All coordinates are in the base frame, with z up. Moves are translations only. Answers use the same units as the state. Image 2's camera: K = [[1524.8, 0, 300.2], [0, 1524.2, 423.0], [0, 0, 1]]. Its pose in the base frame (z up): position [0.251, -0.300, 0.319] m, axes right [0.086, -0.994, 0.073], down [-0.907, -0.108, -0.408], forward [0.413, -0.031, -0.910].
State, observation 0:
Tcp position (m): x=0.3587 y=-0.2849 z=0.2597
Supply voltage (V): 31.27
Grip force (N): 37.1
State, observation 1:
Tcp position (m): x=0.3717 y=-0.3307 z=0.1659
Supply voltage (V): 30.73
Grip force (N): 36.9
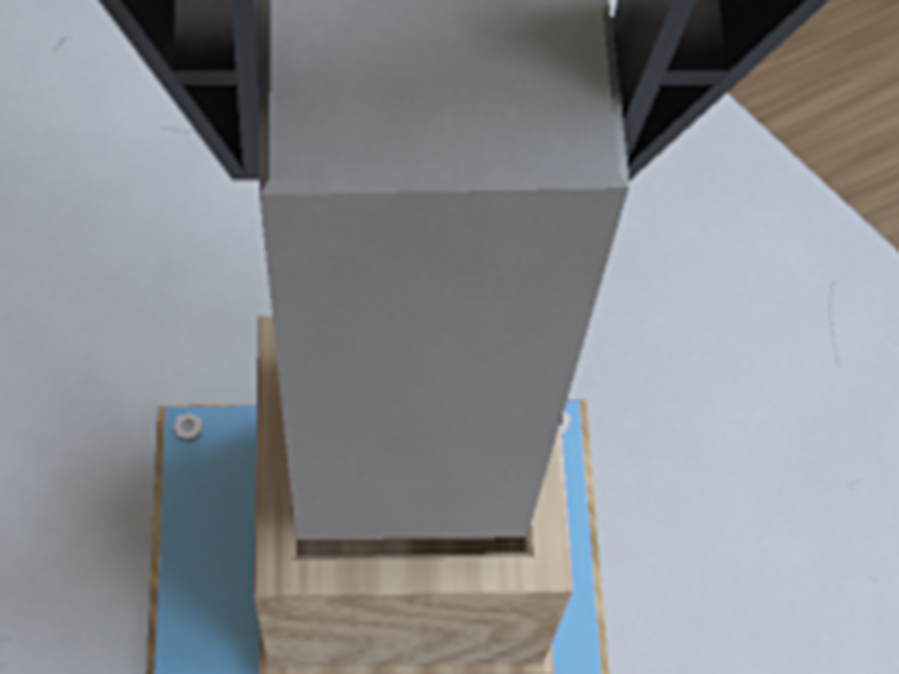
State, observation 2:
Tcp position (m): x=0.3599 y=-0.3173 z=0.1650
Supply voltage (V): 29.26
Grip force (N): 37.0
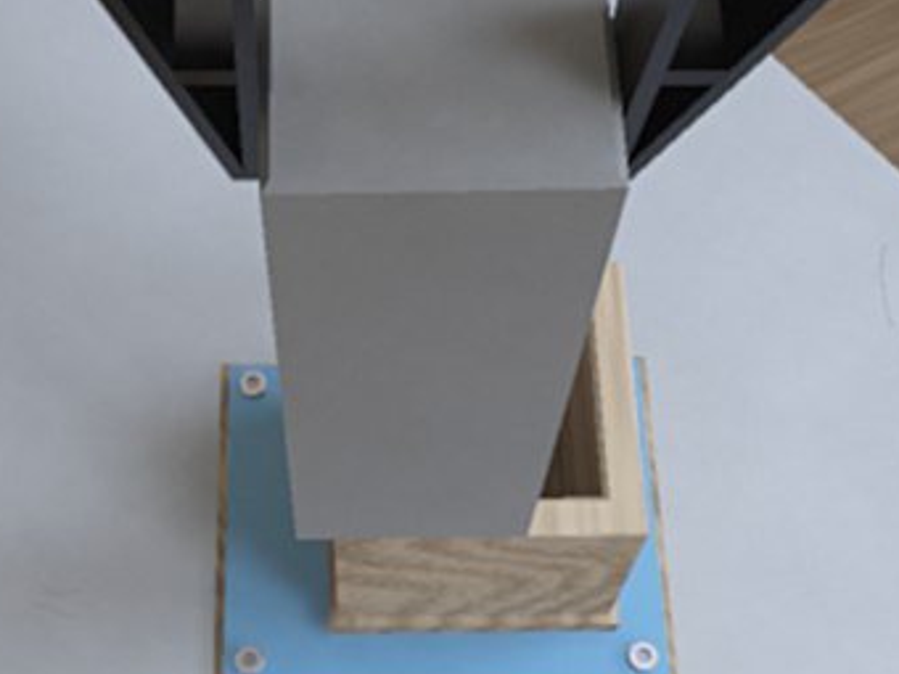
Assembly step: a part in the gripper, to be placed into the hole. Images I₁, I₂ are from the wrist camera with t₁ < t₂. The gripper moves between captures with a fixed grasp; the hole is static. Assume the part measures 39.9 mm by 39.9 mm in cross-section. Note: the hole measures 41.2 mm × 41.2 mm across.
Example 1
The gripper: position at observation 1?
x=0.3717 y=-0.3307 z=0.1659
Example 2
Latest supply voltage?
29.26 V
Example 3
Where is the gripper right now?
x=0.3599 y=-0.3173 z=0.1650
